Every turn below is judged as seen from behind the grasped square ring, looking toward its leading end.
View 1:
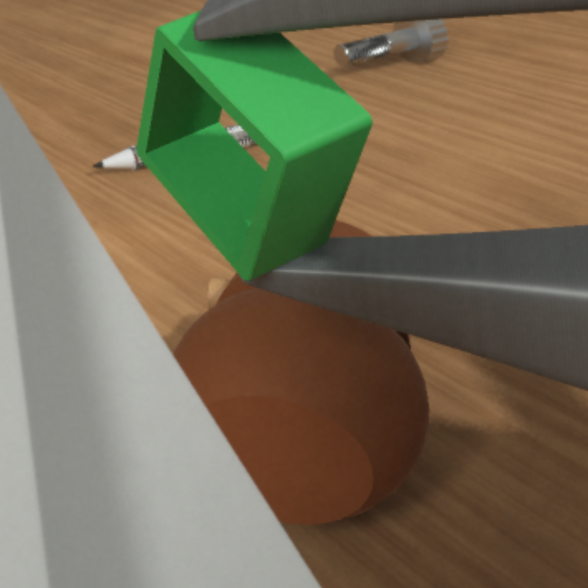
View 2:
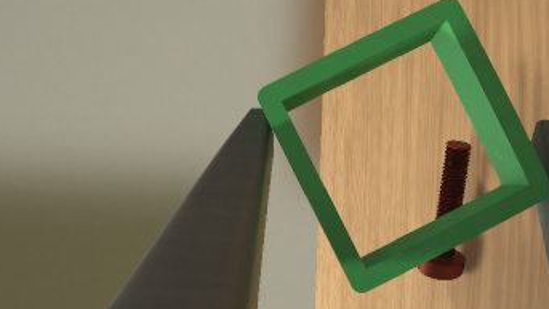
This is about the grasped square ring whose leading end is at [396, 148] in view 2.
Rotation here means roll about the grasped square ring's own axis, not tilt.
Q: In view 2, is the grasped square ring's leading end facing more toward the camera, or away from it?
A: Away
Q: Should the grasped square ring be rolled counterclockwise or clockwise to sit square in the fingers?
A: Clockwise
